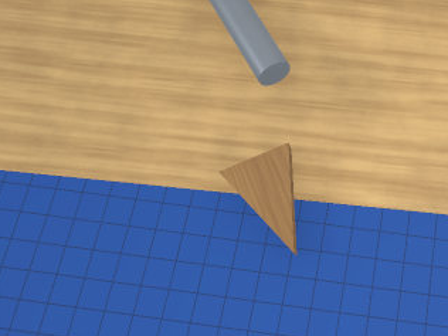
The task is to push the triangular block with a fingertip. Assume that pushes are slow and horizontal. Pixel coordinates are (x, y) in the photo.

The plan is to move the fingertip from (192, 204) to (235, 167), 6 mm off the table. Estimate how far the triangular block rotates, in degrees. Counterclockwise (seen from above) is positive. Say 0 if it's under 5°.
-27
